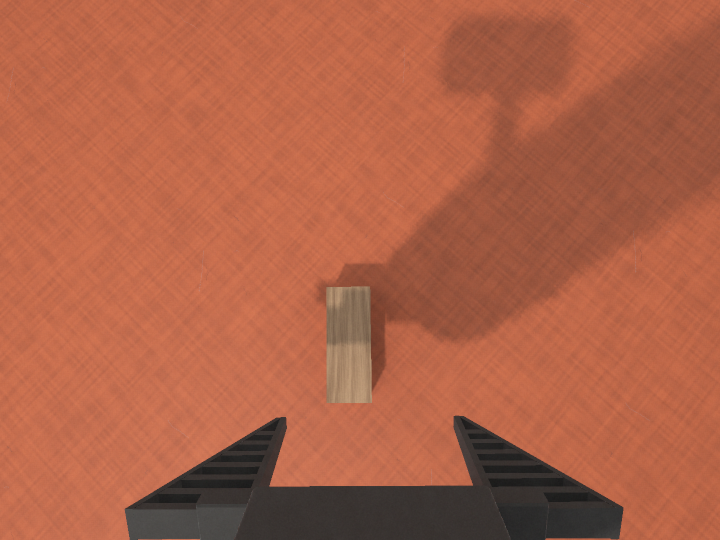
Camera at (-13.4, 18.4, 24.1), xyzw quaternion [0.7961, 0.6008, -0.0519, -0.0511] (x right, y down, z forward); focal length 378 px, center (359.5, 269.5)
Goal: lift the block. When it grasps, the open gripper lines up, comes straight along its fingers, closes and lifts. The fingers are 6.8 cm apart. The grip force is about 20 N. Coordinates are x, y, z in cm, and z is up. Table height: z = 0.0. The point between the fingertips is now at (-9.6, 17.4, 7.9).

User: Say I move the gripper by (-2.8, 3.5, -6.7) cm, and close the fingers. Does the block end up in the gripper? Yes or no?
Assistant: No

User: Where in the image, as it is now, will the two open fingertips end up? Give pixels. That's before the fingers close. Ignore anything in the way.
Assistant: (354, 329) and (469, 328)

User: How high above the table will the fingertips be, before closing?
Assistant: 1.2 cm
